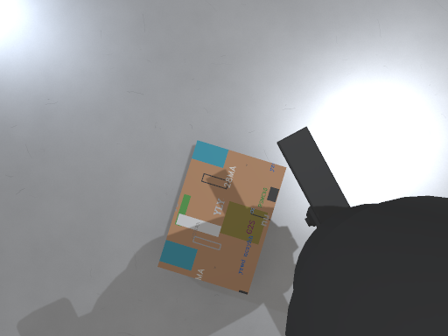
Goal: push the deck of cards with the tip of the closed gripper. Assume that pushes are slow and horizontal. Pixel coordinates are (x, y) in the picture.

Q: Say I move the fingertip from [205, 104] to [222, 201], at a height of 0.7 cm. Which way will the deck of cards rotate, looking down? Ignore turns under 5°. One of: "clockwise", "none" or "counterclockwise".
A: none
